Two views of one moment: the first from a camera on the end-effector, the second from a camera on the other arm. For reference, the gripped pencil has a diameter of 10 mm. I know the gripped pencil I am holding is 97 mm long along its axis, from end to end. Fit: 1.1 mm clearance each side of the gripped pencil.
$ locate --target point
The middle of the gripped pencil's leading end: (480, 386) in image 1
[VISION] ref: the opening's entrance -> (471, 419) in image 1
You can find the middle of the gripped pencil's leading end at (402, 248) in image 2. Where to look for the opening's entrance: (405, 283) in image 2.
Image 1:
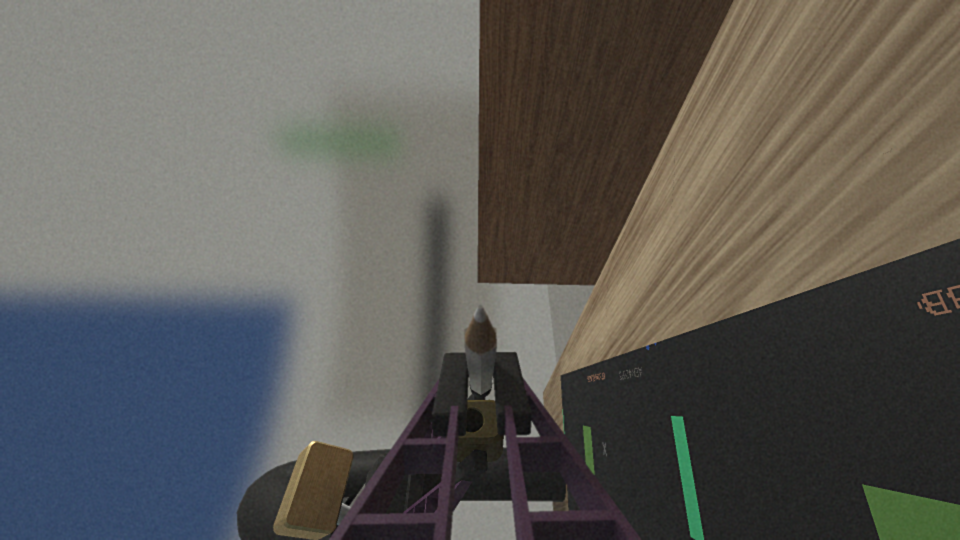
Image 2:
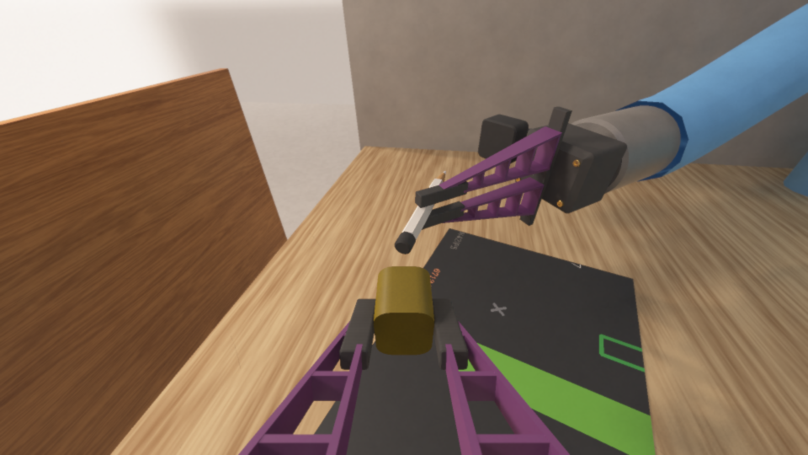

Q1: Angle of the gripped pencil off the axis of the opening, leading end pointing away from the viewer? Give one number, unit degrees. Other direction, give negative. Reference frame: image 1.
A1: 20

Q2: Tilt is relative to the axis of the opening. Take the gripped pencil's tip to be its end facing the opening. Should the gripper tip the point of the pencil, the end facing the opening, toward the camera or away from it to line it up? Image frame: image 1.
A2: Toward the camera

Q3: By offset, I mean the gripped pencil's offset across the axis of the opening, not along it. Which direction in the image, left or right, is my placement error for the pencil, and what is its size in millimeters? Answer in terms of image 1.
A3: Right, 5 mm

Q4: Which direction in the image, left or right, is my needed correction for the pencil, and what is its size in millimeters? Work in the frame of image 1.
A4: Left, 5 mm
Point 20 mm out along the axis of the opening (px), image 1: (470, 400)
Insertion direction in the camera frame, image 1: [0.01, 0.75, 0.66]
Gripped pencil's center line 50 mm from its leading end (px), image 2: (428, 201)
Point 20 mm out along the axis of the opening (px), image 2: (404, 253)
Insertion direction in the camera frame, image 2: [0.00, 0.62, -0.79]
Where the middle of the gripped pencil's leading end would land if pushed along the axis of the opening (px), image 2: (401, 290)
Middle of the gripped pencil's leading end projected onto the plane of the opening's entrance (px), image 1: (481, 416)

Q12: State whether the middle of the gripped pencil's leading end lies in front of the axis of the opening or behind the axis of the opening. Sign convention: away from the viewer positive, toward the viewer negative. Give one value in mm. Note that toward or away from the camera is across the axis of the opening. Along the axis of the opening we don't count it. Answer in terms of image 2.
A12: 5

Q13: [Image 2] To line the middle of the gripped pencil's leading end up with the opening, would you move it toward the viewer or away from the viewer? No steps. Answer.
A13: Toward
